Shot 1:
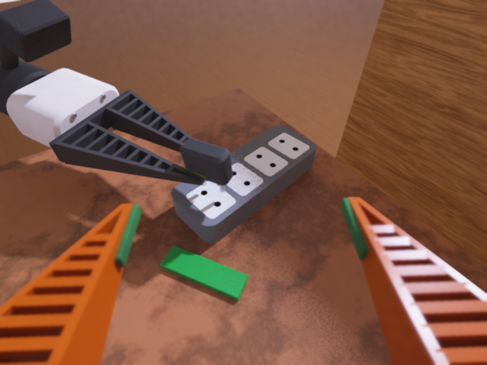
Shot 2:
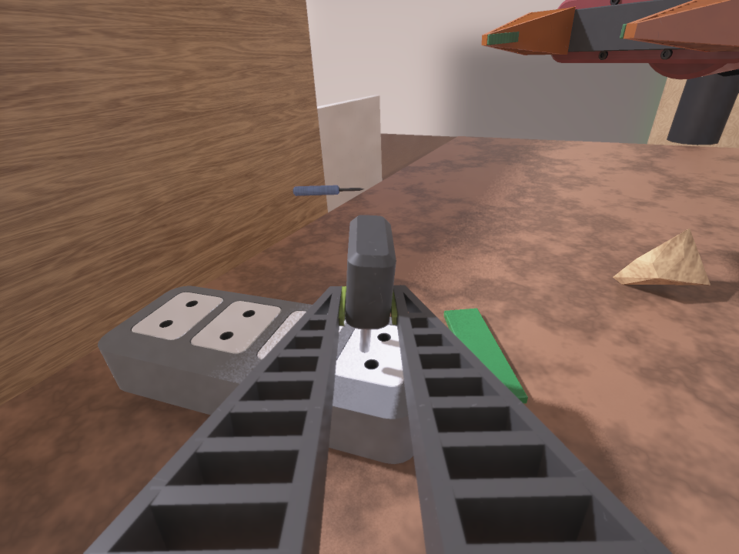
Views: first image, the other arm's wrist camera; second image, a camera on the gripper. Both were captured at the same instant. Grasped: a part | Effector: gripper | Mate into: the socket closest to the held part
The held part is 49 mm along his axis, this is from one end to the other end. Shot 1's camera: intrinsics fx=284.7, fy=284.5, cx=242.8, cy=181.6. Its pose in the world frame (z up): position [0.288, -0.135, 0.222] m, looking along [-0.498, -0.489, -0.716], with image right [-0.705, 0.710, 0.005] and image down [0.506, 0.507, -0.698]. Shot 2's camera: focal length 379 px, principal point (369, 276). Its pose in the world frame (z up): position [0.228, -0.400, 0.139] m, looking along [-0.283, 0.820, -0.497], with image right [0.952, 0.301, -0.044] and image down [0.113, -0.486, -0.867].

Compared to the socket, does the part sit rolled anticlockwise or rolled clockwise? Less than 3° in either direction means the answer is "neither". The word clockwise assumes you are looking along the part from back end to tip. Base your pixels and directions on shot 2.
Anticlockwise
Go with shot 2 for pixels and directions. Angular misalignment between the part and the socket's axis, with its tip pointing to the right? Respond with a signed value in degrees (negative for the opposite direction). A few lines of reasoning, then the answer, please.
Tip at (364, 335)
30 mm back along its center line: (368, 277)
If it were straight, that would be at (360, 275)
The difference has a component of 7.9 px to the right
At about 2.51 px/mm, that's 7.9 / 2.51 = 3.1 mm
Its back end leans asin(3.1 / 30) = 6° that way, so its tip points to the left
=> -6
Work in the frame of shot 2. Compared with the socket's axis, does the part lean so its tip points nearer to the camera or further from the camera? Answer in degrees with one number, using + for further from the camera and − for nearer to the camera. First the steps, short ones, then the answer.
If it were straight, the part would be seen about 52° from end-on
It's seen about 50° from end-on
Its back end leans 52 - 50 = 2° nearer to the camera, so its tip points further from the camera
=> 2
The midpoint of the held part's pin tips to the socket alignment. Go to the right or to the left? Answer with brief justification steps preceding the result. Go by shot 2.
Tip at (364, 335), socket at (378, 350)
Gap along the axis ≈ 8.7 mm
Pushed straight in, it lands at (365, 350)
Its miss has a component of 12.8 px to the left
Scale that way ≈ 2.23 px/mm
Offset = 12.8 / 2.23 = 5.7 mm
=> Right
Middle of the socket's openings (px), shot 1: (210, 198)
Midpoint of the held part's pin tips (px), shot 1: (213, 187)
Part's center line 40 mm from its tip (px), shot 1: (205, 156)
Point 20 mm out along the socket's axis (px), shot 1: (208, 183)
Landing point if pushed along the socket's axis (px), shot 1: (214, 194)
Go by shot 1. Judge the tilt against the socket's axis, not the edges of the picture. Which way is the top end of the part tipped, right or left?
It's tipped left.
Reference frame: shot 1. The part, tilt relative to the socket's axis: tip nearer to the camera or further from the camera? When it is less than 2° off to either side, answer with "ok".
Further
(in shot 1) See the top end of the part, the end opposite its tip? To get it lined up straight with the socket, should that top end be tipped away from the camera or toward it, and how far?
Away from the camera, 4 degrees.
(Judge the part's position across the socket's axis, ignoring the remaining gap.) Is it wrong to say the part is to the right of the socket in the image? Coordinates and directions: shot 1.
No
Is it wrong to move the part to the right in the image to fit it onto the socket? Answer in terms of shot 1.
Yes
